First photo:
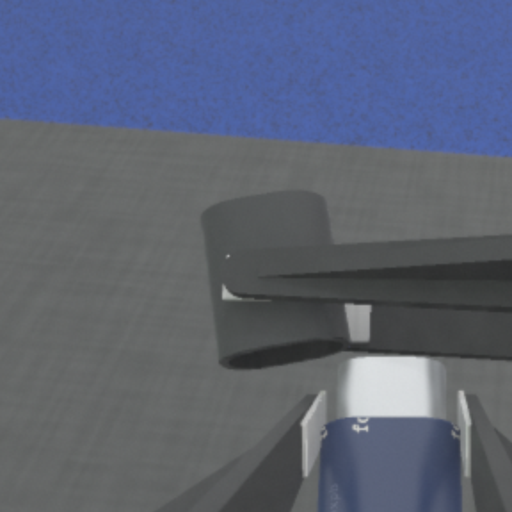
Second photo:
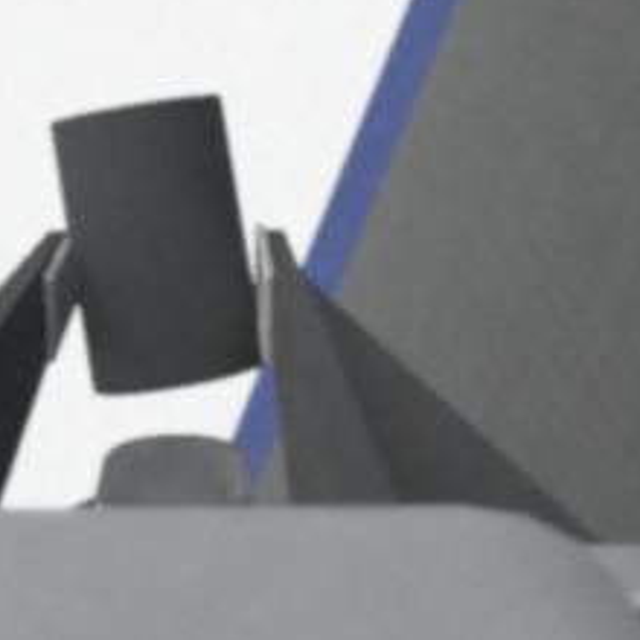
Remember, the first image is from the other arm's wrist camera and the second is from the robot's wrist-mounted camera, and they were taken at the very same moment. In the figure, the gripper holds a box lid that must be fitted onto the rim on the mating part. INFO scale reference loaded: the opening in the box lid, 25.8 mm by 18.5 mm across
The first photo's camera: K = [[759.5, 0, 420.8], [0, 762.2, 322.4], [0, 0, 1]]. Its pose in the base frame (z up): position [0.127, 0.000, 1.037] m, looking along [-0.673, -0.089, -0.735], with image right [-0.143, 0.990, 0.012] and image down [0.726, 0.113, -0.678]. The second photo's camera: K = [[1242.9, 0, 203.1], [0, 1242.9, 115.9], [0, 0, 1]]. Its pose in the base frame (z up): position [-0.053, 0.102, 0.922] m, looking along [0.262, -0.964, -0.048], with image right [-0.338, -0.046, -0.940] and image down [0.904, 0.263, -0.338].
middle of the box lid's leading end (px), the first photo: (286, 354)
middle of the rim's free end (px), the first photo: (392, 369)
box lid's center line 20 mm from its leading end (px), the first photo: (273, 271)
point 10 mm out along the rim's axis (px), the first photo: (392, 328)
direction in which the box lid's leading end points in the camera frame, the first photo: [0.19, 0.96, -0.22]
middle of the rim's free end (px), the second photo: (174, 474)
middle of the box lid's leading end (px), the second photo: (181, 372)
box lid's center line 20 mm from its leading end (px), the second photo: (156, 220)
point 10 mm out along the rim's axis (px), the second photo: (173, 387)
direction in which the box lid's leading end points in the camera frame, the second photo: [0.17, 0.98, -0.06]
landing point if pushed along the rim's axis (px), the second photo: (181, 398)
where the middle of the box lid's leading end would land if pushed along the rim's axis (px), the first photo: (285, 370)
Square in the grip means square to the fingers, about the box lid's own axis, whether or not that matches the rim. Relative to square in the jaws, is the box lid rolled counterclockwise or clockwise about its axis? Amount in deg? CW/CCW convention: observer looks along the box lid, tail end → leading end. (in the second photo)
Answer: 1° clockwise
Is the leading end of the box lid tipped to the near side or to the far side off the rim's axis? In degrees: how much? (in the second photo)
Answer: 11° to the near side
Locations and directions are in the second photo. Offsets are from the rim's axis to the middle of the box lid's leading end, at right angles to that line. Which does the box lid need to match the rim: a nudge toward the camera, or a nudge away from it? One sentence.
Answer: It needs a nudge toward the camera.
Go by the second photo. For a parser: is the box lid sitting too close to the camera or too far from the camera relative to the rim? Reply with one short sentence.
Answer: It is too far from the camera.
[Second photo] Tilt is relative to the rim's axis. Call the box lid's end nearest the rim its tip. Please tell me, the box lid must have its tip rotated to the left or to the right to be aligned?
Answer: To the left.
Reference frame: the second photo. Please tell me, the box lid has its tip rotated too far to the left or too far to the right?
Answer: Too far to the right.
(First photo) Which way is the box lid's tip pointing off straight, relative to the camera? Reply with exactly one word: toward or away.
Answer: away
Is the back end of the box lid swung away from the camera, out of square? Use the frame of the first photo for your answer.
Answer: No
